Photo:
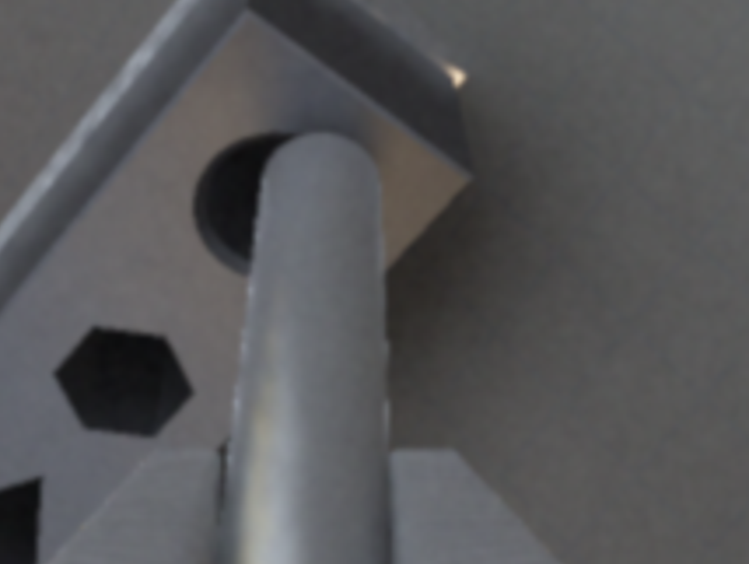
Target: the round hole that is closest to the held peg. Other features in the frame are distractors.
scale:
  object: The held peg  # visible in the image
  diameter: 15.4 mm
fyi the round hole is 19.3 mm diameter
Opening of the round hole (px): (276,209)
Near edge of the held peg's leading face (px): (323,133)
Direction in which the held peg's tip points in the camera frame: [0.03, -0.44, 0.90]
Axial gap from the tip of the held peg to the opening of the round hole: 1.6 mm
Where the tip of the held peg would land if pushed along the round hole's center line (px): (321,182)

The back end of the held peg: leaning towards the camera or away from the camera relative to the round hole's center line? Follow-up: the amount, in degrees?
Towards, 1°

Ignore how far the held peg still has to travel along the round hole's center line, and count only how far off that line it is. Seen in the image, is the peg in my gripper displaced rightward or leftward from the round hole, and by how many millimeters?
Rightward, 5.8 mm

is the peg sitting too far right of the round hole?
yes

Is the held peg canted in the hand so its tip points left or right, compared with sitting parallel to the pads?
Right

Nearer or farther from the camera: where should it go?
farther

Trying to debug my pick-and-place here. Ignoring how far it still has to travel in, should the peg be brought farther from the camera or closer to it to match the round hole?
Farther

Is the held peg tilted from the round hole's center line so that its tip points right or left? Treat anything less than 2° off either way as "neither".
neither
